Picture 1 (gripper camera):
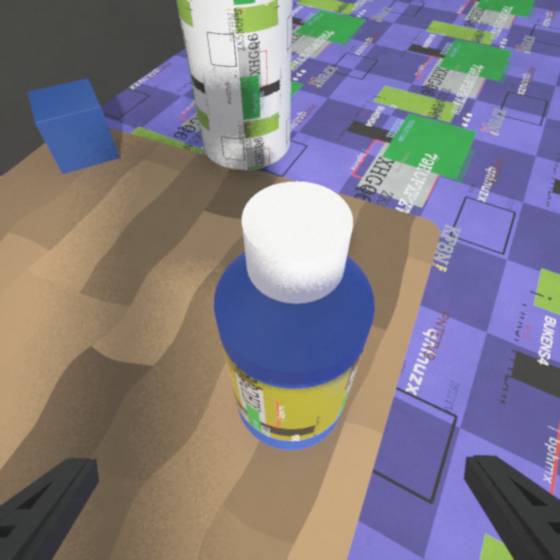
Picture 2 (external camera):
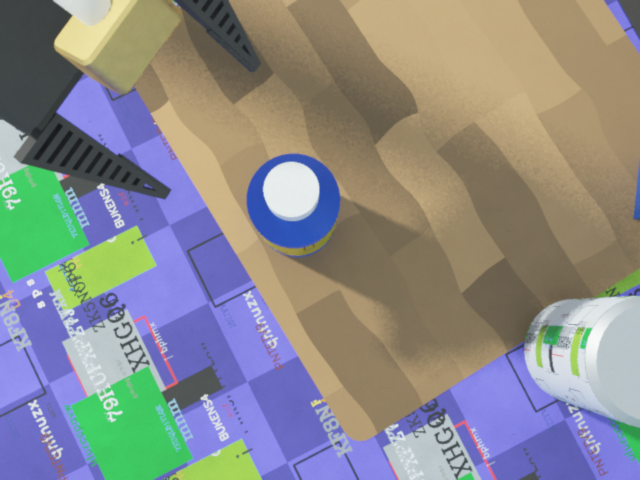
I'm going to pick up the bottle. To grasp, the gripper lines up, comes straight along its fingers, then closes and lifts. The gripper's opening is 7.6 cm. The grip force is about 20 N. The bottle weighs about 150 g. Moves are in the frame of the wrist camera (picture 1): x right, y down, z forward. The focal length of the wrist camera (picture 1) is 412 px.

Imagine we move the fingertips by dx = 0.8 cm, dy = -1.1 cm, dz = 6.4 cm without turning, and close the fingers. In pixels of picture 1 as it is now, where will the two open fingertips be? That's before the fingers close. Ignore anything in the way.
(197, 358) and (405, 357)

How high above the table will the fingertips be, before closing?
5.7 cm

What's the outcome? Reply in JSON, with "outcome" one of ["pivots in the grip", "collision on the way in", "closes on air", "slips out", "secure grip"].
{"outcome": "secure grip"}

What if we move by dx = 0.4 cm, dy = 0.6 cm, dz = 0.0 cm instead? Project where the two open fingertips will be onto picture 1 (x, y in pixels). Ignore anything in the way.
(117, 500) and (482, 498)

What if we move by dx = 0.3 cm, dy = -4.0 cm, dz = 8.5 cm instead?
(195, 279) and (378, 277)
